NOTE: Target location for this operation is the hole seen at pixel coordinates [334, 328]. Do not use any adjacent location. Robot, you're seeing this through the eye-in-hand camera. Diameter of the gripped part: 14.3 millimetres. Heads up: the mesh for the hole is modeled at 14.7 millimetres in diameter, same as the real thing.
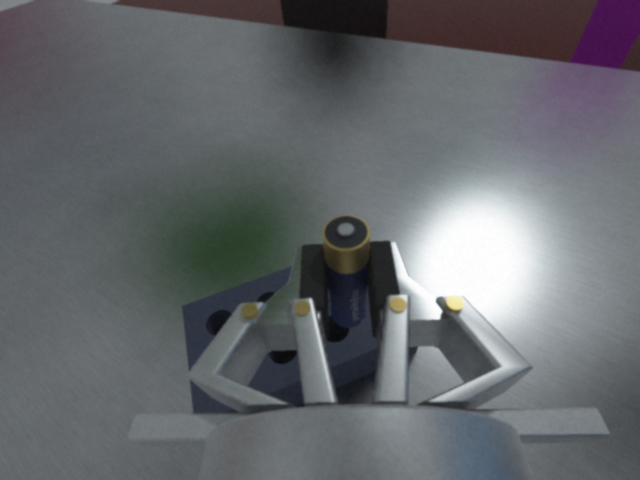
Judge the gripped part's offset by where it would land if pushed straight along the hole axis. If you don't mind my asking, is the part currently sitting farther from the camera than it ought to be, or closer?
closer
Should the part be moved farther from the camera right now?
Yes
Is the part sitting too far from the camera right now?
No
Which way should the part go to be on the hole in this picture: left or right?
left
